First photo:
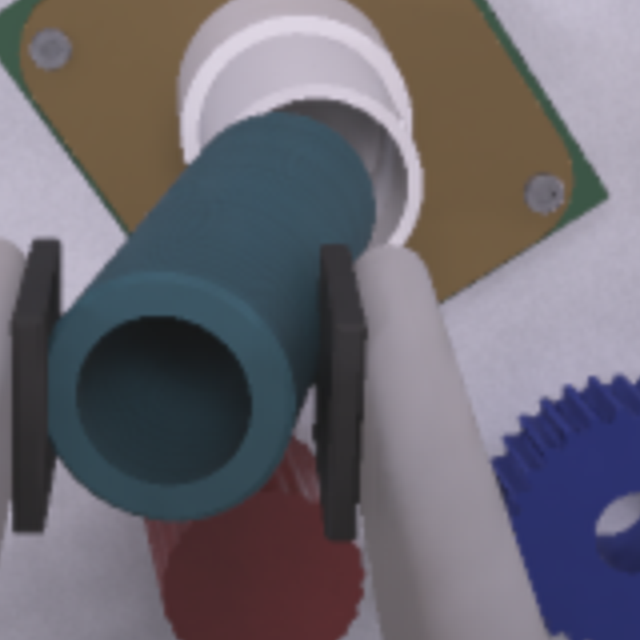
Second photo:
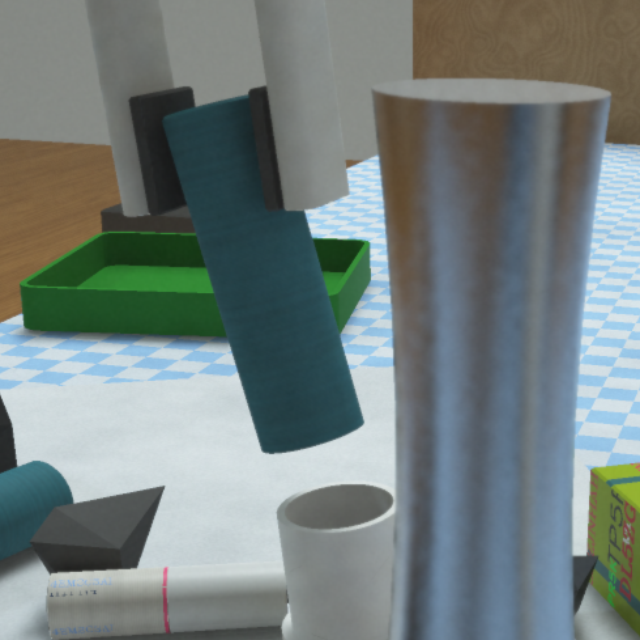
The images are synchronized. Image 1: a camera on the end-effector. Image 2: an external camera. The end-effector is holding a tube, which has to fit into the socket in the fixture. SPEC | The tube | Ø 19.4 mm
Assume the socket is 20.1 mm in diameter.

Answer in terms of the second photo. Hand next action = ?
Swing the tube's back end 8.9 degrees to the right and 9.3 degrees toward the viewer, pivoting on its leading end. Shift the tube 3 mm to the right and 4 mm toward the viewer. Then guide it straight in.
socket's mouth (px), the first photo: (314, 189)
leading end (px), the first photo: (279, 207)
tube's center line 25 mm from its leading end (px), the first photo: (240, 273)
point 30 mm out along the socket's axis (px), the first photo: (342, 285)
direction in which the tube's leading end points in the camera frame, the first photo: [0.18, -0.27, 0.95]
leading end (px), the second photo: (313, 435)
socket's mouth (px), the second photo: (339, 505)
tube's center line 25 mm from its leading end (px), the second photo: (274, 304)
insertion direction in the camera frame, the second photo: [0.06, 0.93, 0.36]
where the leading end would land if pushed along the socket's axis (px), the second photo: (321, 499)
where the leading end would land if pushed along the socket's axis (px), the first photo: (270, 170)

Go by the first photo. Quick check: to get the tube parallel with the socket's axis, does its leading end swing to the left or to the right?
left
